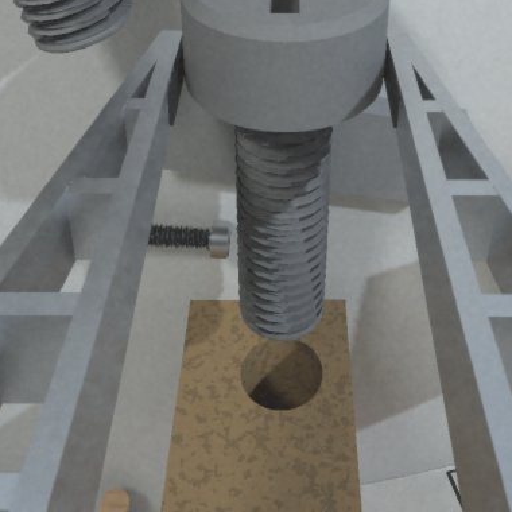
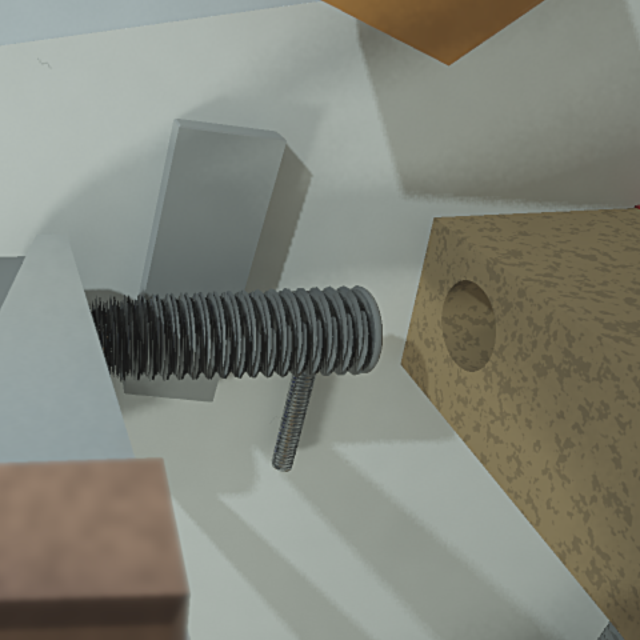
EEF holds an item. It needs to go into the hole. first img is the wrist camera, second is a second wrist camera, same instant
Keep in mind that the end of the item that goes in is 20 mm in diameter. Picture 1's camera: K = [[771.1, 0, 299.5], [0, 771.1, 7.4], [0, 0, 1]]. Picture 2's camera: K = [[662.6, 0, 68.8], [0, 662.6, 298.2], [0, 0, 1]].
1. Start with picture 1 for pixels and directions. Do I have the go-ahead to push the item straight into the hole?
Yes. It's lined up and straight, so guide it straight in.
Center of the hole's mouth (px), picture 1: (281, 372)
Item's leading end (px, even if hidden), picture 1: (281, 307)
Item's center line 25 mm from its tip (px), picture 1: (282, 226)
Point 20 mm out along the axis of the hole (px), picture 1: (281, 315)
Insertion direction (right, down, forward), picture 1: [-0.01, 0.88, 0.47]
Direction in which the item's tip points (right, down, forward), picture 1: [-0.02, 0.88, 0.47]
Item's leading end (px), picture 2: (363, 329)
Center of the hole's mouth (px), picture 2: (466, 325)
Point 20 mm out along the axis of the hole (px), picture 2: (376, 329)
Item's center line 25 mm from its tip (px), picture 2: (250, 333)
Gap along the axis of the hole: 22.7 mm
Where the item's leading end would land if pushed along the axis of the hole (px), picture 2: (467, 325)
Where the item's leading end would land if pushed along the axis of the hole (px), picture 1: (282, 372)
